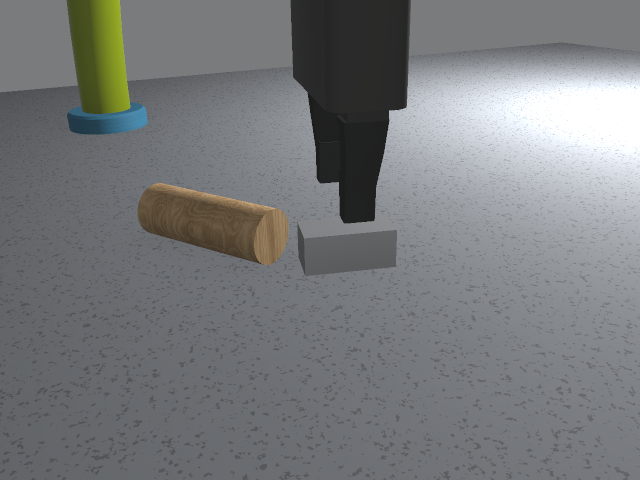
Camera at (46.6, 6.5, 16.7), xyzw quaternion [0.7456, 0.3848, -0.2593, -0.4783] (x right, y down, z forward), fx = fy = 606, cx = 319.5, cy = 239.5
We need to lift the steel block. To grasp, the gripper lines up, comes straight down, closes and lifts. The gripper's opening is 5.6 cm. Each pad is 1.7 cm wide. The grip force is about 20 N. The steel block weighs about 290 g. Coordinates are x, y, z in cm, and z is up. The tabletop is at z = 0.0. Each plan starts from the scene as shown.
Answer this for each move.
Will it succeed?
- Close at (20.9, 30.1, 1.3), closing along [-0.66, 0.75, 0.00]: No.
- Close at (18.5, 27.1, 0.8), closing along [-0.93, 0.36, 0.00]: Yes.
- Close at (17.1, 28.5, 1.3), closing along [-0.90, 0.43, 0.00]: No.
